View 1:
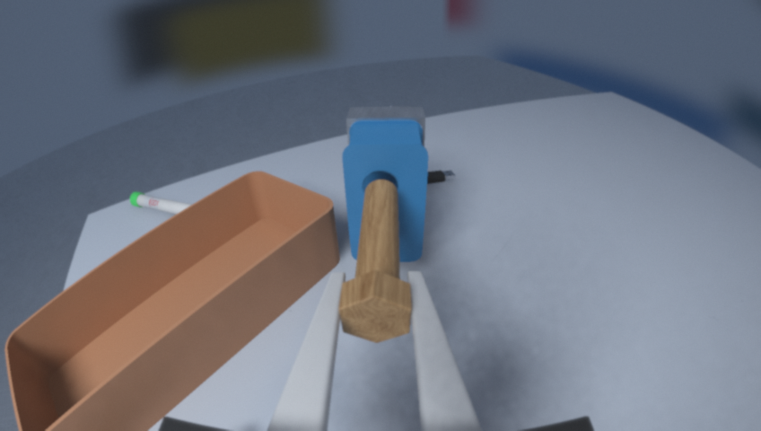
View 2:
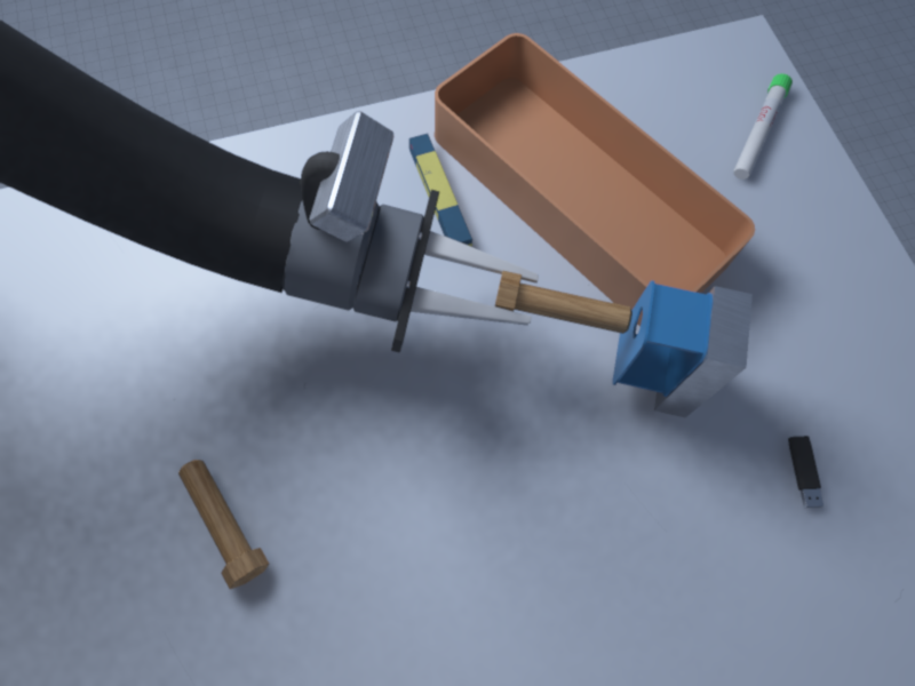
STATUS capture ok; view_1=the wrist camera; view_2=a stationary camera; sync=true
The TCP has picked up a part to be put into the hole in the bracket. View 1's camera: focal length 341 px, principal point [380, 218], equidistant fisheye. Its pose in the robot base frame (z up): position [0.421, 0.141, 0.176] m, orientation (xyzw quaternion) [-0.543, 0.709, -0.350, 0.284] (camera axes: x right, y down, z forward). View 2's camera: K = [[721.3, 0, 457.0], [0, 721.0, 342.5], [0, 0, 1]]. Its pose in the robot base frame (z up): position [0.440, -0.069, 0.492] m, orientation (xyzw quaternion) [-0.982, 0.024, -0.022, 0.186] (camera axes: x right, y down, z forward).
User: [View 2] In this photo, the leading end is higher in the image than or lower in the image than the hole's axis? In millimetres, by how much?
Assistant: Lower, 0.1 mm
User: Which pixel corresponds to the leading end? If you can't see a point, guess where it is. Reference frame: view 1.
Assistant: [381, 191]
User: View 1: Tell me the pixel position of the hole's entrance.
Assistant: [381, 187]
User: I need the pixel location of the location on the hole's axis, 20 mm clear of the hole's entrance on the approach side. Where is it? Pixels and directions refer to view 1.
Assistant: [380, 208]
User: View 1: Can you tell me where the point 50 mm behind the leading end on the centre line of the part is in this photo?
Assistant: [378, 255]
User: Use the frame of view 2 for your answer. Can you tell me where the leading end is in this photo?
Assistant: [629, 321]
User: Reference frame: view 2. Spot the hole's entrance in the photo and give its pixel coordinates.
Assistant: [637, 322]
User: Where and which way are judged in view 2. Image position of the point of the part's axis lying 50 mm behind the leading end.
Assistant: [551, 303]
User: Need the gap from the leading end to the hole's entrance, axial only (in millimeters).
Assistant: 5.5 mm
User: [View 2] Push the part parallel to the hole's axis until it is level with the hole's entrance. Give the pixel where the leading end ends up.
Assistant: [638, 322]
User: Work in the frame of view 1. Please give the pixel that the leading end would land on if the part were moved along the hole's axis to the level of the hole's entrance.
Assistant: [381, 186]
